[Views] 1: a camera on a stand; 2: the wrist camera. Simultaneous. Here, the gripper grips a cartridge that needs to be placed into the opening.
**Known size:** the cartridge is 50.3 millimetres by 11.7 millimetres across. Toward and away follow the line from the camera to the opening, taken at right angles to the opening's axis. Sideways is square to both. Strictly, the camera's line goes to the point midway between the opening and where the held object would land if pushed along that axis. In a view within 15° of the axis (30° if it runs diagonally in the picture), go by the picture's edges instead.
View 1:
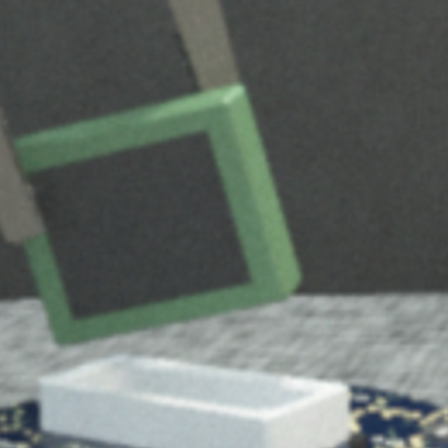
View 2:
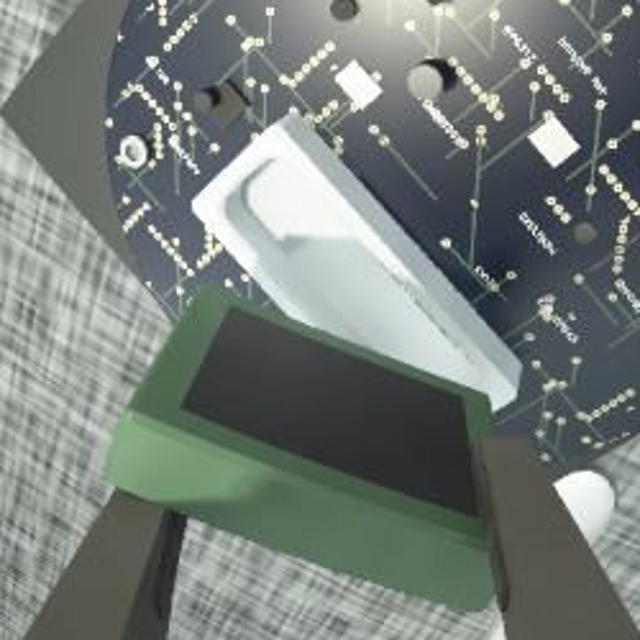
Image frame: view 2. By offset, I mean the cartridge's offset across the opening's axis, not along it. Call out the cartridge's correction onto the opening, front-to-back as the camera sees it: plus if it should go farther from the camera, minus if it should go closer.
-5.1 mm
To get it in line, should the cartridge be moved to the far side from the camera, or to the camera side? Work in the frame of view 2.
To the camera side, 5.1 mm.
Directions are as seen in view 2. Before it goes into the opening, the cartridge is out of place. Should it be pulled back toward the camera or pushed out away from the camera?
Pulled back
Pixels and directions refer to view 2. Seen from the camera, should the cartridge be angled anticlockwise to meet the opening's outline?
No
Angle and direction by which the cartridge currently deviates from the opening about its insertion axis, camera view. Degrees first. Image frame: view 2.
24.5° counterclockwise
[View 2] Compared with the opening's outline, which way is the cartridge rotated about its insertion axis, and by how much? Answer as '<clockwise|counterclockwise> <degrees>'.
counterclockwise 24.5
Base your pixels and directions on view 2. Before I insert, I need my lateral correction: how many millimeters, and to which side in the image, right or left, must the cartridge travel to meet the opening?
3.5 mm, left
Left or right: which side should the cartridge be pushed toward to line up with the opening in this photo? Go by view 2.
left
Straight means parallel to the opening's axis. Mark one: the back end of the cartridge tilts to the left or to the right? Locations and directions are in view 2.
right
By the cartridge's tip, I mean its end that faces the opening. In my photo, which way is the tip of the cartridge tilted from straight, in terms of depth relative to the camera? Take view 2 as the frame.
Away from the camera
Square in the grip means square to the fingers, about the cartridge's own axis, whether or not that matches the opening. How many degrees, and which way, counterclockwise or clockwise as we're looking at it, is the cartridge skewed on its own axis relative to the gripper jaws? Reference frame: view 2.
24.7 degrees clockwise
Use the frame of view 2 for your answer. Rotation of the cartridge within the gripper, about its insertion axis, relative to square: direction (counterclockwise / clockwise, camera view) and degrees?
clockwise, 24.7°
